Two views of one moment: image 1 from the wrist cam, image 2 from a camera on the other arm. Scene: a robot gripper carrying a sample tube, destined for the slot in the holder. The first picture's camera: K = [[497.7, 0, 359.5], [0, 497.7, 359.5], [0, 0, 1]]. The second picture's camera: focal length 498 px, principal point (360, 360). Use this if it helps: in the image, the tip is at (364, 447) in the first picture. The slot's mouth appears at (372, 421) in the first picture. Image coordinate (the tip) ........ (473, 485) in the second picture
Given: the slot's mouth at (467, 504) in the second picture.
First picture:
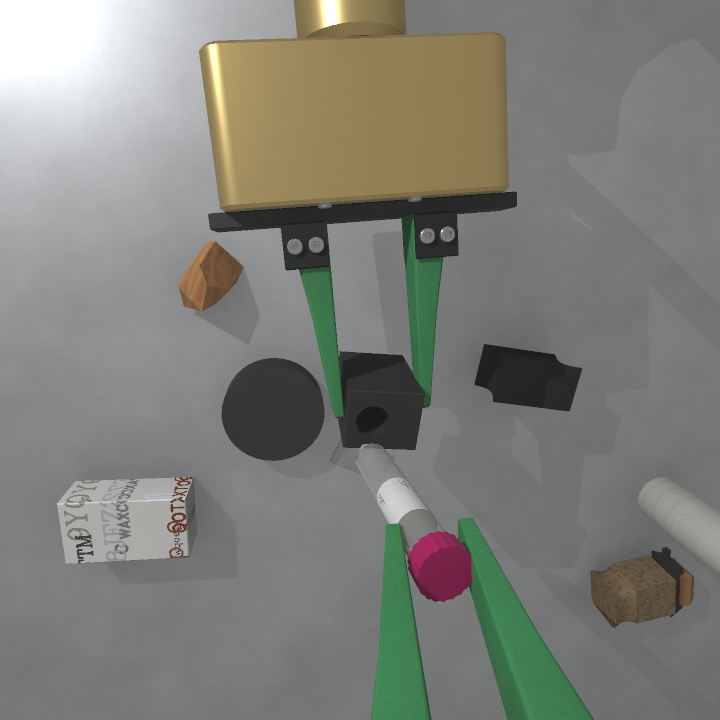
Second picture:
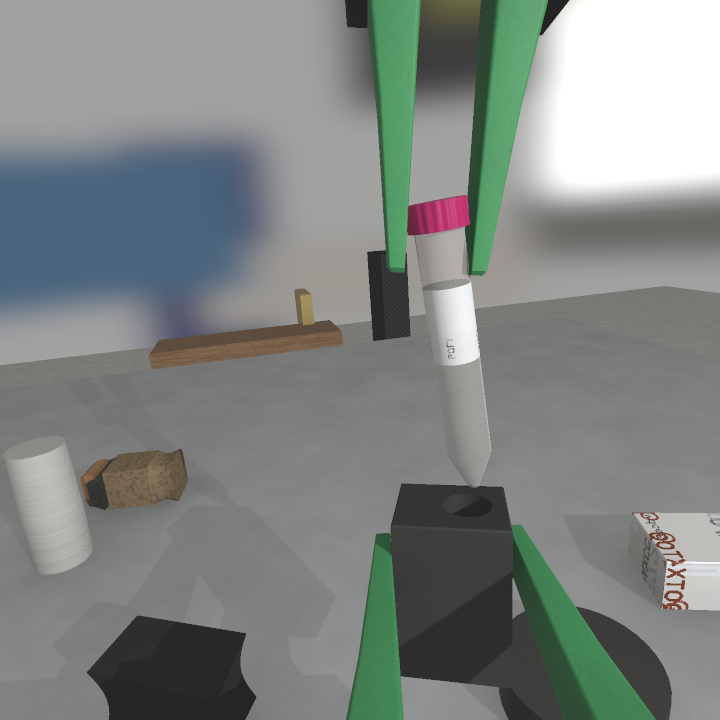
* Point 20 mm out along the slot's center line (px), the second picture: (466, 437)
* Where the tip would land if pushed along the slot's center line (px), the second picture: (473, 486)
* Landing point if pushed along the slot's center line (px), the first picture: (364, 447)
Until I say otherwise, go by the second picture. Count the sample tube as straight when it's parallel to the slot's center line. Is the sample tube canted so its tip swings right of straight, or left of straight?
Right
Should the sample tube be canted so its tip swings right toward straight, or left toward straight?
Left
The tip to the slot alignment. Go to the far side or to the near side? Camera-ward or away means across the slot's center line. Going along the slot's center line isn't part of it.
Near side
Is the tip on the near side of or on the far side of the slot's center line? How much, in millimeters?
Far side, 12.0 mm
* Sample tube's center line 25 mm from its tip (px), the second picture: (463, 410)
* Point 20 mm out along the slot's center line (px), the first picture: (380, 446)
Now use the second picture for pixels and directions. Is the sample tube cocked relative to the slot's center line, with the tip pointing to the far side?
Yes
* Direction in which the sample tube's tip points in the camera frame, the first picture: [-0.24, -0.22, 0.94]
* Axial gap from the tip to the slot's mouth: 0.4 mm
